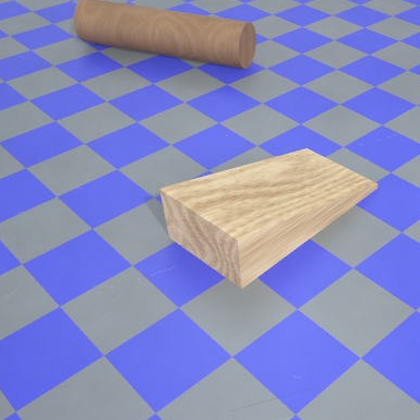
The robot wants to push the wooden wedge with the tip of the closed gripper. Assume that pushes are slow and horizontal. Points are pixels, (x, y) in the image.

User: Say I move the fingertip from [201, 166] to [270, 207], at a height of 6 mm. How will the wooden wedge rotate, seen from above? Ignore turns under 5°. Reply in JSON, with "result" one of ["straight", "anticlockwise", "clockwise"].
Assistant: {"result": "clockwise"}
